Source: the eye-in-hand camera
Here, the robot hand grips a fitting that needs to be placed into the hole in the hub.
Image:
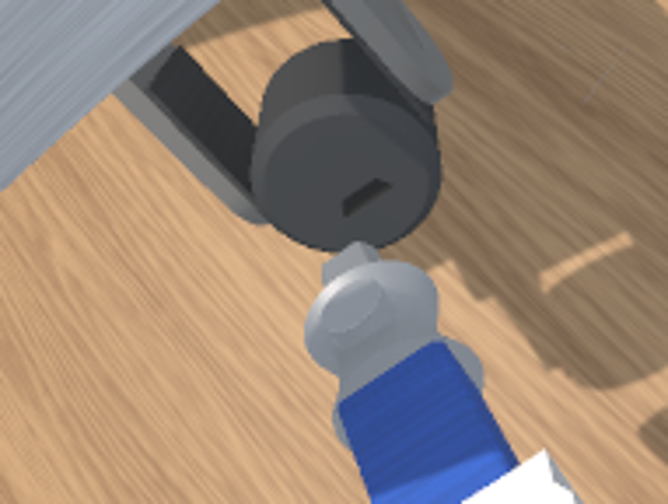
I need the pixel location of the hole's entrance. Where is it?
[363, 196]

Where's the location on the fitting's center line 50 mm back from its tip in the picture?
[435, 457]

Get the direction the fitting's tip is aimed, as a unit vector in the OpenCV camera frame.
[-0.28, -0.51, 0.81]

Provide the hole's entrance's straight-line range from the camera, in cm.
16.3 cm

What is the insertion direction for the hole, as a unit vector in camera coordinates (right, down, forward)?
[-0.06, -0.66, 0.75]

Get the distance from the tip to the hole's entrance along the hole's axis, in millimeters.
11 mm

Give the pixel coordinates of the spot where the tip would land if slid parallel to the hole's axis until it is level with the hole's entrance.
[344, 217]

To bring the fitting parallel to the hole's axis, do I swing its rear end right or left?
Left

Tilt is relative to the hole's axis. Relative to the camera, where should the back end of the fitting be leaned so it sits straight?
Away from the camera

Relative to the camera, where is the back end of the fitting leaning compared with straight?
Toward the camera

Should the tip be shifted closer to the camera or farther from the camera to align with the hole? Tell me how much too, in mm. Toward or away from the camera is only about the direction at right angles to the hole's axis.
Closer, 4 mm

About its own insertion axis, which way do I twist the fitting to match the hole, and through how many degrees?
Counterclockwise, through 8 degrees.

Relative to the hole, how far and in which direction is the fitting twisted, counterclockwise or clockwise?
It's twisted 8° clockwise.

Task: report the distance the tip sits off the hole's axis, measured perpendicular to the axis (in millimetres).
5 mm
